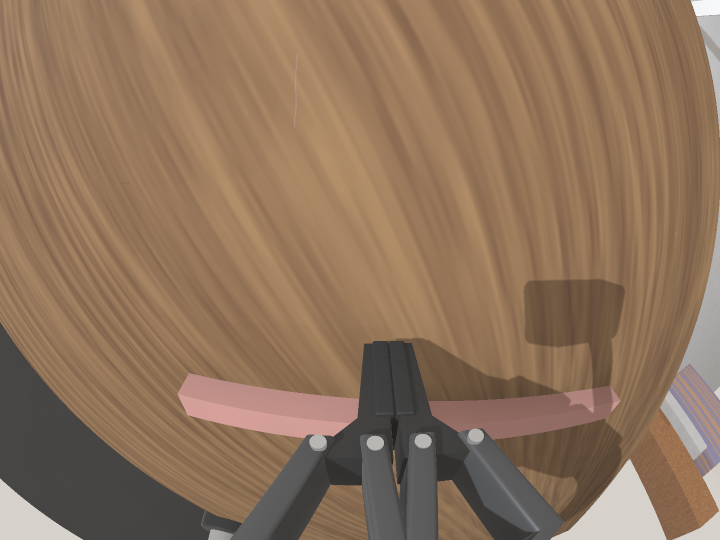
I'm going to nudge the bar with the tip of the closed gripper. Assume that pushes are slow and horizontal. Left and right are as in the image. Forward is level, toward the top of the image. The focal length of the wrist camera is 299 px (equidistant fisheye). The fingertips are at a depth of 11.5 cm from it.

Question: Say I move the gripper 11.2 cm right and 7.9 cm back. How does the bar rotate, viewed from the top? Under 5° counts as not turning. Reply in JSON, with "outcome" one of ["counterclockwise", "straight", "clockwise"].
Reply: {"outcome": "clockwise"}

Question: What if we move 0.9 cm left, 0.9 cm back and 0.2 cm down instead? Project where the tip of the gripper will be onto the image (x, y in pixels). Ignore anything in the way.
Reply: (364, 375)
